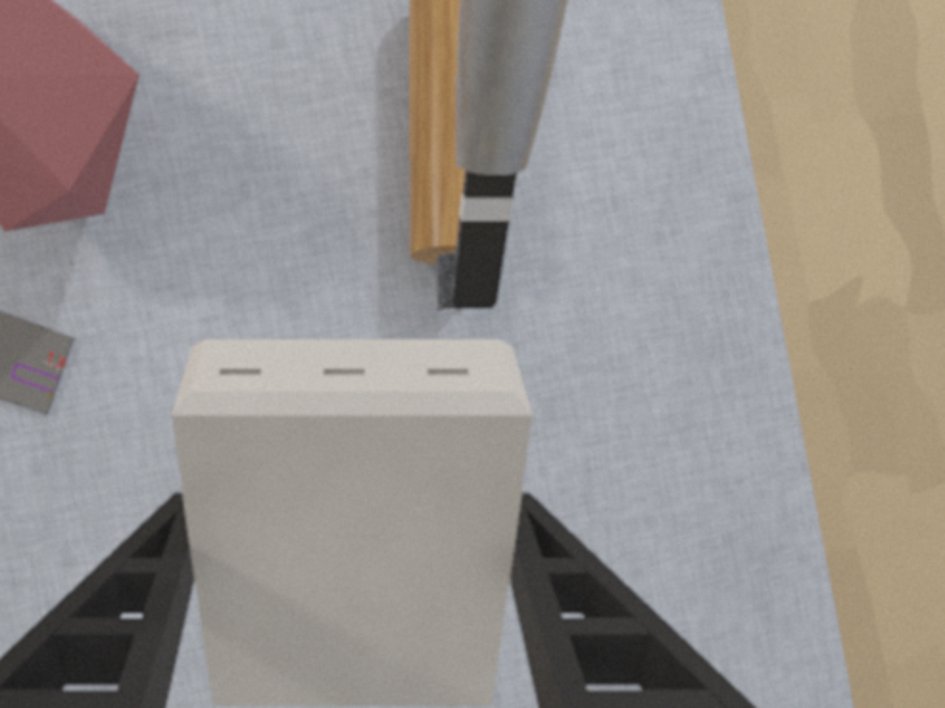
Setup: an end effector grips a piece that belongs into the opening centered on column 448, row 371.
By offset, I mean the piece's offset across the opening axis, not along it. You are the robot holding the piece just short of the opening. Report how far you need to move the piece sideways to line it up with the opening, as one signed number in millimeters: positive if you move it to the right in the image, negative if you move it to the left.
-2.2 mm
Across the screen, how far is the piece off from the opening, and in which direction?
2.2 mm to the right
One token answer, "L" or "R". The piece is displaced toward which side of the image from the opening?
R
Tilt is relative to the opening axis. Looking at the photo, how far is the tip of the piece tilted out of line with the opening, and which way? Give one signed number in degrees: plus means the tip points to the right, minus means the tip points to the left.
-2°
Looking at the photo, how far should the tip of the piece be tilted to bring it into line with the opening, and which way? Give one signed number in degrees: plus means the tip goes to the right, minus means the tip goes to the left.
2°
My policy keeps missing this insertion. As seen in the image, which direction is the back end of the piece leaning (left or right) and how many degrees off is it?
Right, 2 degrees
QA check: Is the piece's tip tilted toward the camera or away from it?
The tip is tilted 5° away from the camera.
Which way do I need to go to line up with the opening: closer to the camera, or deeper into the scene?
Deeper into the scene.
